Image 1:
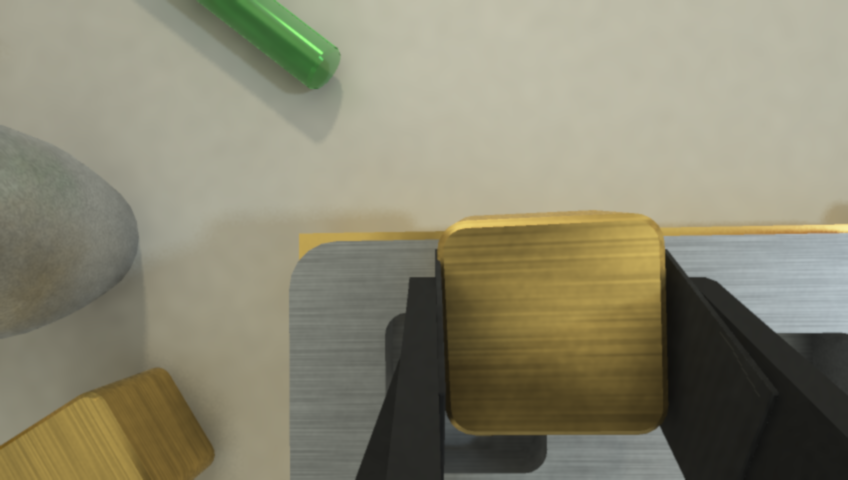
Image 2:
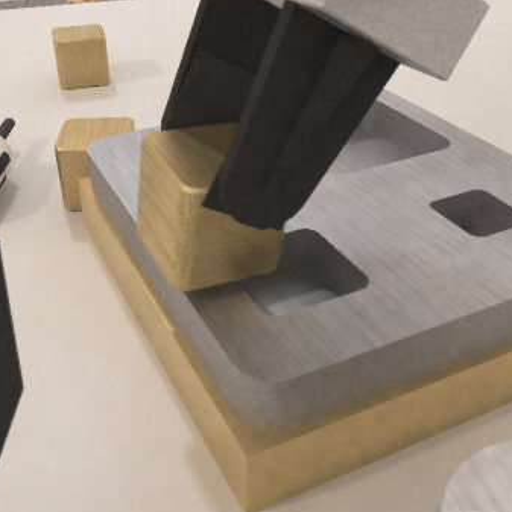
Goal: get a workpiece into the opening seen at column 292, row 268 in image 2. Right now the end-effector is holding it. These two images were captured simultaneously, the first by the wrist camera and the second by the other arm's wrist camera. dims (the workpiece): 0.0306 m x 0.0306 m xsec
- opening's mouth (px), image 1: (465, 392)
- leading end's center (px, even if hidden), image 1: (534, 293)
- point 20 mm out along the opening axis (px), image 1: (468, 422)
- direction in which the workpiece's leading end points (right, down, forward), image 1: [0.11, -0.07, 0.99]
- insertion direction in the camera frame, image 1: [0.04, 0.04, 1.00]
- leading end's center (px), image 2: (205, 250)
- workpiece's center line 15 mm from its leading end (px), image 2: (210, 203)
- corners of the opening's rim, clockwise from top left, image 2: (214, 253), (311, 225), (376, 284), (268, 319)
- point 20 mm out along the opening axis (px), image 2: (295, 203)
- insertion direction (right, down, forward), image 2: [0.03, 0.84, 0.54]
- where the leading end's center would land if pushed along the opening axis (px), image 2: (205, 260)
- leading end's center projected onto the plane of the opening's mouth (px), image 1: (532, 292)

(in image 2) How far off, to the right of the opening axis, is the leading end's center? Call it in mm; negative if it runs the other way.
-23.4

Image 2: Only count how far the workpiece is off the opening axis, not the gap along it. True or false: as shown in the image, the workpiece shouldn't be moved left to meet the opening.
True

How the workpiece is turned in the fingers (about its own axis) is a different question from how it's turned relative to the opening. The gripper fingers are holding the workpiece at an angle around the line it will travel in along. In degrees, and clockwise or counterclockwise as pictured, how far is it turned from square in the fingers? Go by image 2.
2.9 degrees, counterclockwise

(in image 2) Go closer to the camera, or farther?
Closer.

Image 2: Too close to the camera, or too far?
Too far.

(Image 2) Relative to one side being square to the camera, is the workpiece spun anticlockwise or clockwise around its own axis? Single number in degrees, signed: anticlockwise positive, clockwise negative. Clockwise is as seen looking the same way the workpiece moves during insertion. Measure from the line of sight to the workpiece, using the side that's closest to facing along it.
30.0

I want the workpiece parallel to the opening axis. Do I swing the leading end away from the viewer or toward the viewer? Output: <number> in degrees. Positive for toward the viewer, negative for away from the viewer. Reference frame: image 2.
1.0

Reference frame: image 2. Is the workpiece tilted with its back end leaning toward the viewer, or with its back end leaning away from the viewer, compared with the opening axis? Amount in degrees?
1.0 deg toward

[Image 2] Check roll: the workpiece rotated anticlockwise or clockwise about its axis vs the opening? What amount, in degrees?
1.6 deg anticlockwise

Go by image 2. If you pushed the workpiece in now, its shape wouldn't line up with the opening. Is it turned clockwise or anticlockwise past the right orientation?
It's turned anticlockwise past it.

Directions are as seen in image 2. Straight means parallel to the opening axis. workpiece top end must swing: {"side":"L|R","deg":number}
{"side":"L","deg":7.4}
